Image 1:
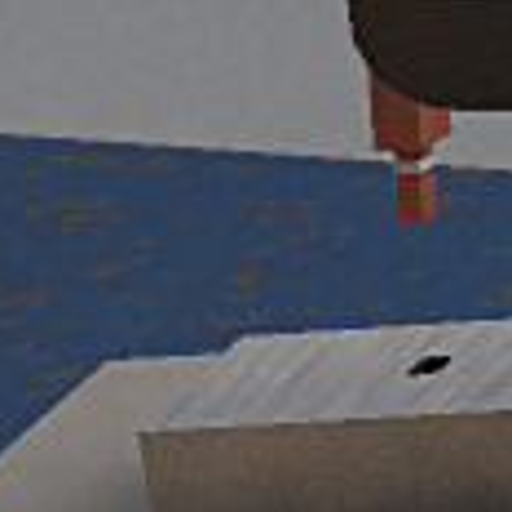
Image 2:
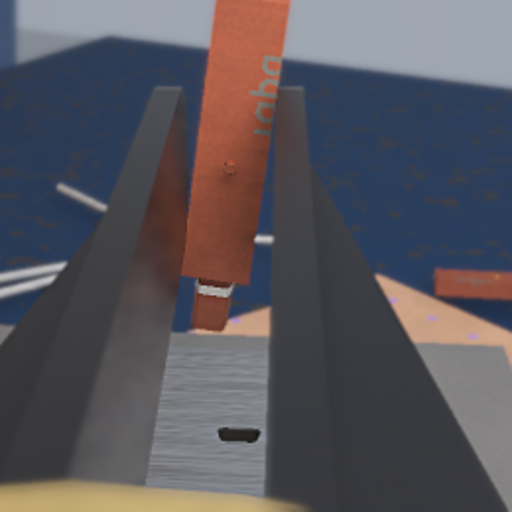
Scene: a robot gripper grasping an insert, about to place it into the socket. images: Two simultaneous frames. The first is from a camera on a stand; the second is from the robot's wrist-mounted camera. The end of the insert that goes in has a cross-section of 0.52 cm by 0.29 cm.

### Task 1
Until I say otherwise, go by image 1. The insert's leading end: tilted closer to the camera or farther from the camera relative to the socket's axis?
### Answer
closer
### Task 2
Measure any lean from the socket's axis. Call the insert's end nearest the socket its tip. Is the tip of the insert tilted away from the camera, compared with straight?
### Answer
No
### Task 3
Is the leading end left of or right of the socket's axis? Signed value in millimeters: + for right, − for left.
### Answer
2
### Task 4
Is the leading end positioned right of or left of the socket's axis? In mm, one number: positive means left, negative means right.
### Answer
-2
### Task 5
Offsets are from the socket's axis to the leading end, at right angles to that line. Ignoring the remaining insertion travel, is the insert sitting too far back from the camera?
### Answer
No.
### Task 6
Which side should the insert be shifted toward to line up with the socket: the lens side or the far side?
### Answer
the far side
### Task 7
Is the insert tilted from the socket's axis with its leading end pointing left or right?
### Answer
left
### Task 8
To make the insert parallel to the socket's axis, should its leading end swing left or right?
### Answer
right
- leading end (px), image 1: x=418, y=218
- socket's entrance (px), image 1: x=429, y=365
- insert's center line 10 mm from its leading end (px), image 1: x=412, y=129
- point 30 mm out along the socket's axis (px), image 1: x=383, y=111
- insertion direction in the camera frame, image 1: [0.16, 0.96, 0.23]
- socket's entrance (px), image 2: x=238, y=435
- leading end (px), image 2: x=208, y=325
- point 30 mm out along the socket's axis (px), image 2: x=245, y=243
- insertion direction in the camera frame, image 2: [-0.04, 0.98, 0.19]
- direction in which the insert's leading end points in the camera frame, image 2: [-0.14, 0.95, 0.26]
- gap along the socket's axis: 19 mm
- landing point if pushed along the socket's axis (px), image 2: x=204, y=447
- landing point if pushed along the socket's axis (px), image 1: x=447, y=378
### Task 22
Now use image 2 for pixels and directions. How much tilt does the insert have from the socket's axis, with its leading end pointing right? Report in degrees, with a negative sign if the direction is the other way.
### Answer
-5.6
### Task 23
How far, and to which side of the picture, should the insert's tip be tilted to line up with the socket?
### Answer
5.6° to the right
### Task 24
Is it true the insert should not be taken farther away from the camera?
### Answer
No
